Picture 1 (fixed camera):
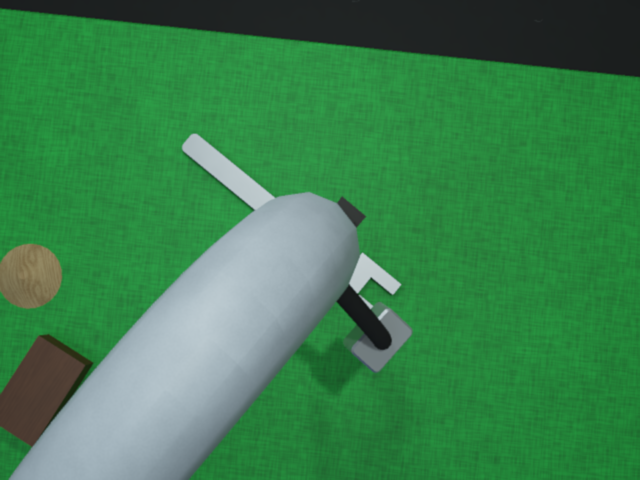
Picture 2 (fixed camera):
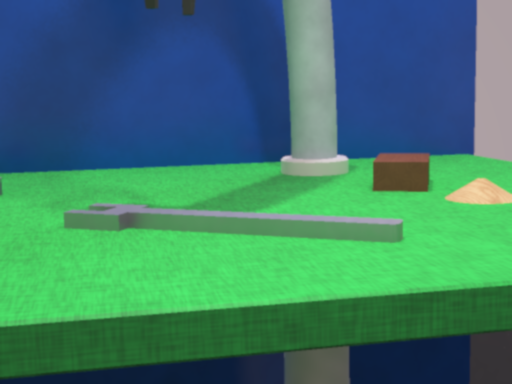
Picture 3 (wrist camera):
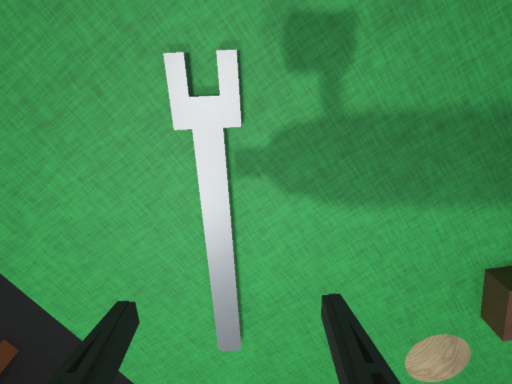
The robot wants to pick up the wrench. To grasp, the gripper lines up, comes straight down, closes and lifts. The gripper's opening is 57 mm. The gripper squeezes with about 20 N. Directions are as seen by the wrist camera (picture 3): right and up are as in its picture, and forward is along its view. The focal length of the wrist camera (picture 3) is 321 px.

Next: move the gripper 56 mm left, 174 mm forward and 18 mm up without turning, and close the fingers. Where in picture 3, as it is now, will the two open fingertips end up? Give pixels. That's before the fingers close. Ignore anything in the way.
[147, 213] and [214, 211]

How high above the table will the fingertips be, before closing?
8 mm

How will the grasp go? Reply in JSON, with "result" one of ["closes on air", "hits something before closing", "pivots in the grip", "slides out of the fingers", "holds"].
{"result": "hits something before closing"}

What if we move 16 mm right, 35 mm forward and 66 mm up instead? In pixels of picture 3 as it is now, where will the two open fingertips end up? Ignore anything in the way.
[206, 123] and [342, 118]

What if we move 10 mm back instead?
[124, 324] and [328, 318]

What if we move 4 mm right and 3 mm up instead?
[149, 302] and [332, 295]

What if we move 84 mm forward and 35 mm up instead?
[191, 195] and [291, 192]

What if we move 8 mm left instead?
[112, 311] and [294, 305]

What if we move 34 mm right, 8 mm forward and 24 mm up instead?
[248, 231] and [417, 225]

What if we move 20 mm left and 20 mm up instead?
[72, 248] and [255, 242]
